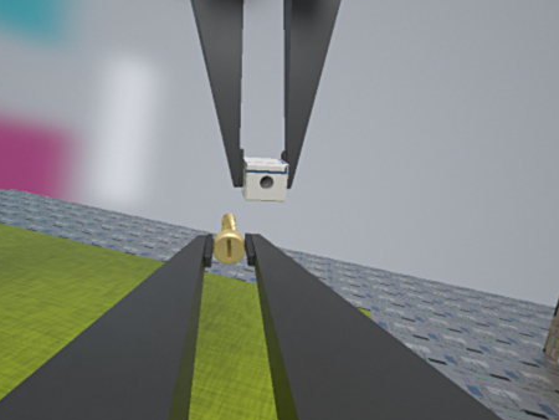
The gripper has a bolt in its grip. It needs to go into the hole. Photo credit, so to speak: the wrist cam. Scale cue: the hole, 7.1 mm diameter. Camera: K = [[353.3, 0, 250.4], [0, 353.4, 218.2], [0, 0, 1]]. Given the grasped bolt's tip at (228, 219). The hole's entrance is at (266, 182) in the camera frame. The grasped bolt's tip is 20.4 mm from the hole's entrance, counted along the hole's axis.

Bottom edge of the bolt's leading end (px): (228, 225)
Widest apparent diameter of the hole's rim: 14 px
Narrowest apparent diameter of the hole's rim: 14 px
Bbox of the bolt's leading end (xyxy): [222, 213, 235, 225]
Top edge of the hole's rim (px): (266, 175)
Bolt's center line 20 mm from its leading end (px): (228, 234)
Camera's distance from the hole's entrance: 17.5 cm
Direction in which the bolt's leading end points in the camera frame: [-0.07, -0.30, 0.95]
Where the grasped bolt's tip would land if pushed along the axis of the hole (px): (226, 207)
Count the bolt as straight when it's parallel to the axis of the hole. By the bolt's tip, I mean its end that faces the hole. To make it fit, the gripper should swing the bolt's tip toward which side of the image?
Left
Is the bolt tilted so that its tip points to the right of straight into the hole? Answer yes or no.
yes
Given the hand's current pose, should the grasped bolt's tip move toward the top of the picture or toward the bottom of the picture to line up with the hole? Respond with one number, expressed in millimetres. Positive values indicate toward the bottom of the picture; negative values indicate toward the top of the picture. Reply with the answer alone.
-12.0
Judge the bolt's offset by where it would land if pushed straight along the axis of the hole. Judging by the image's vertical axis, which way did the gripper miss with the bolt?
Down
